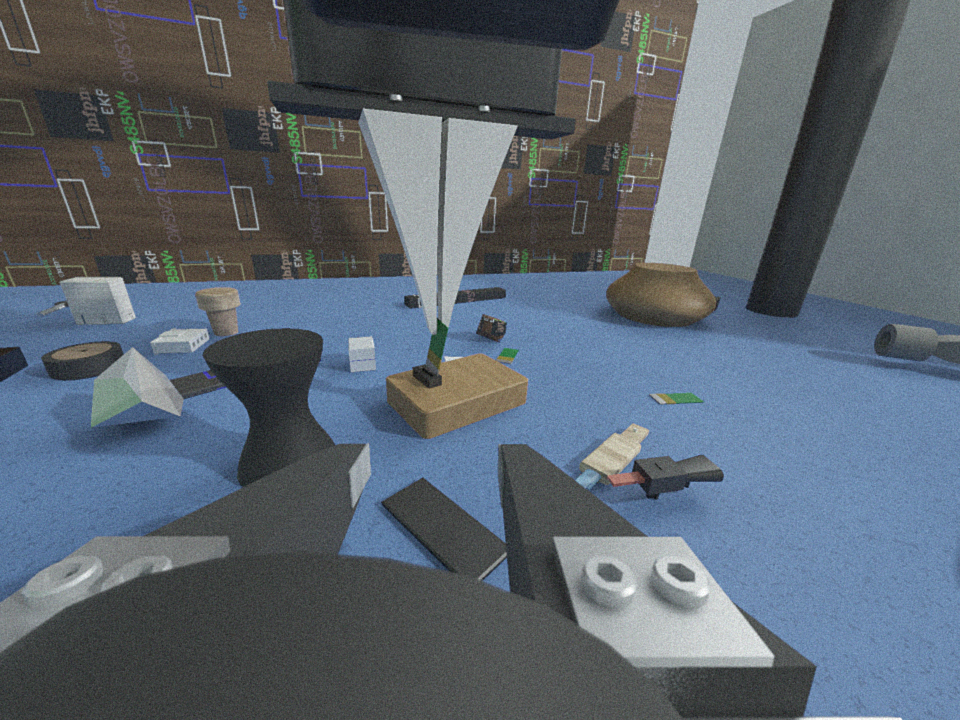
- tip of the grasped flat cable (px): (431, 369)
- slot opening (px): (426, 371)
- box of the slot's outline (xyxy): [419, 367, 434, 376]
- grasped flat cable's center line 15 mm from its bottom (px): (436, 345)
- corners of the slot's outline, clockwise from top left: (419, 367), (422, 367), (434, 375), (431, 376)
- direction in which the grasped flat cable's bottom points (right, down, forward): [-0.24, 0.83, 0.51]
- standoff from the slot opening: 1.5 mm
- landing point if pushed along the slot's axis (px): (431, 372)
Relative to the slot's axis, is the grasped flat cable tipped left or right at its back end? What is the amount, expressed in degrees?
10° right
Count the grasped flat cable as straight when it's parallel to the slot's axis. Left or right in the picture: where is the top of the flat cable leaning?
Right
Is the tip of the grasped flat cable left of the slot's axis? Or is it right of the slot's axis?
right
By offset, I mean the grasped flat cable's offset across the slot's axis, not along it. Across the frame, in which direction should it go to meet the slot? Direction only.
left
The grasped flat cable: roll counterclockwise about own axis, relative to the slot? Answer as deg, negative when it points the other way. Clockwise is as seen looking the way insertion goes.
3
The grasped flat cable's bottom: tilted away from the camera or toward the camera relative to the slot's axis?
away
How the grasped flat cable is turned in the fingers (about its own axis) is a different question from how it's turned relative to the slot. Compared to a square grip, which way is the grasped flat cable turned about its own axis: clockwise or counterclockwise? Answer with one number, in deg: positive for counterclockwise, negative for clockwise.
19
